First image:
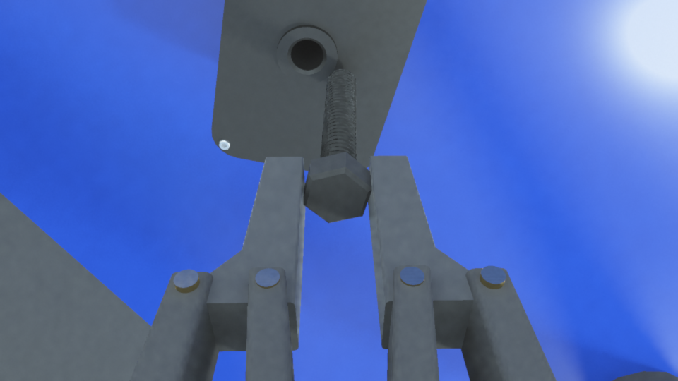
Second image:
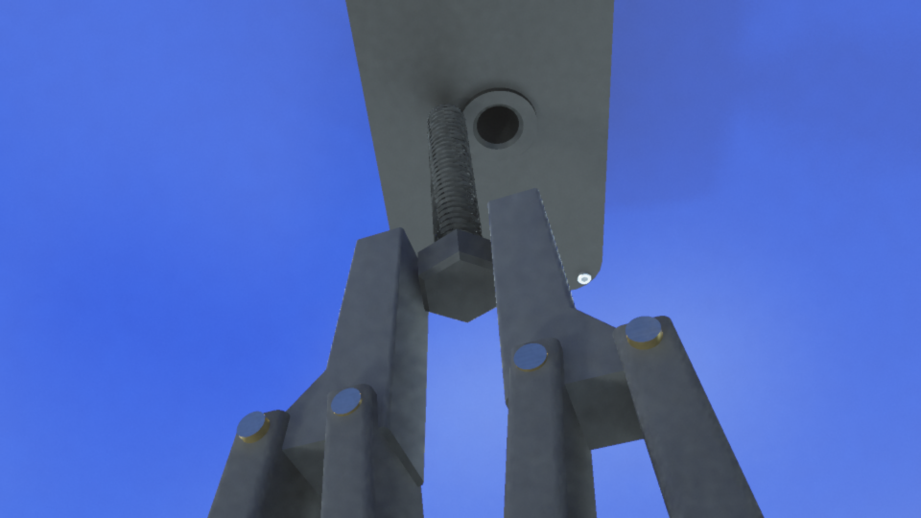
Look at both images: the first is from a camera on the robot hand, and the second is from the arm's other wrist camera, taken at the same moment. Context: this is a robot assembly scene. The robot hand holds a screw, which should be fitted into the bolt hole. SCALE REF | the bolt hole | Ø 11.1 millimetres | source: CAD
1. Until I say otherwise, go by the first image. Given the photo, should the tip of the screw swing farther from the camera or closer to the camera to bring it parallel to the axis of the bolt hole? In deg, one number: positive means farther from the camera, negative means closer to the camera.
-1
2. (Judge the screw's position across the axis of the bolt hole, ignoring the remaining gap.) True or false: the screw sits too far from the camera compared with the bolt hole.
True
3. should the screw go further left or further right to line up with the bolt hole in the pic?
further left
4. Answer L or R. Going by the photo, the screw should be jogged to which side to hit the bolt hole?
L
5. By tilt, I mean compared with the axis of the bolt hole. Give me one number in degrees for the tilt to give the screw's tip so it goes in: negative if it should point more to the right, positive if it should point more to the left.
+2°
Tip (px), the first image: (341, 81)
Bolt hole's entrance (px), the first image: (307, 56)
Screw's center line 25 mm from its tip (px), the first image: (340, 118)
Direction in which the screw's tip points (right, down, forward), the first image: [0.03, -0.61, 0.79]
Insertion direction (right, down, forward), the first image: [0.00, -0.63, 0.78]
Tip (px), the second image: (446, 120)
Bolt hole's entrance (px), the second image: (498, 127)
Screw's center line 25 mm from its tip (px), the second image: (451, 174)
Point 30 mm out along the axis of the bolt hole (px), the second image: (507, 191)
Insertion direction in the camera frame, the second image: [-0.02, -0.63, 0.78]
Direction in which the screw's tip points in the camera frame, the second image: [-0.06, -0.64, 0.77]
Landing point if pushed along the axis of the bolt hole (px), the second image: (446, 115)
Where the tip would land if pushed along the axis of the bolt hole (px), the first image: (341, 77)
